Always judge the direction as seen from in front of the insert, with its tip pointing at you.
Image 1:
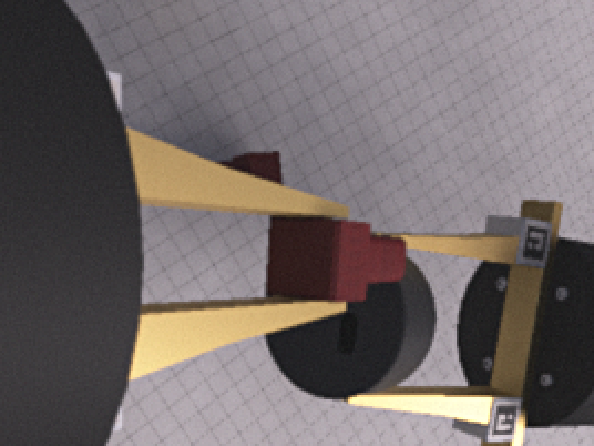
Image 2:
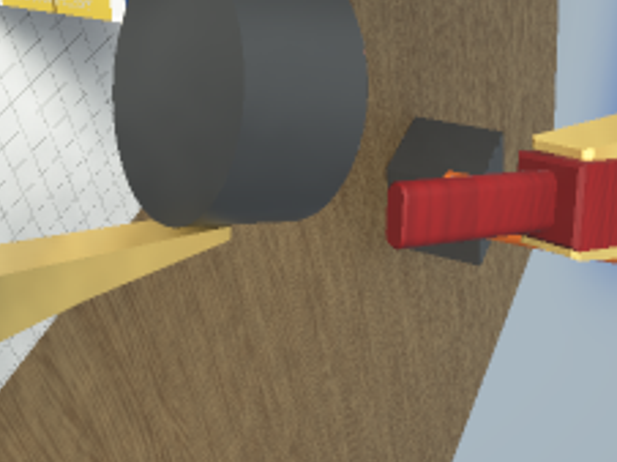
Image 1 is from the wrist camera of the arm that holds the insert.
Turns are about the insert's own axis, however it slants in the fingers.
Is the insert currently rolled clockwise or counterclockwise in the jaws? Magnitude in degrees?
Counterclockwise, 3 degrees
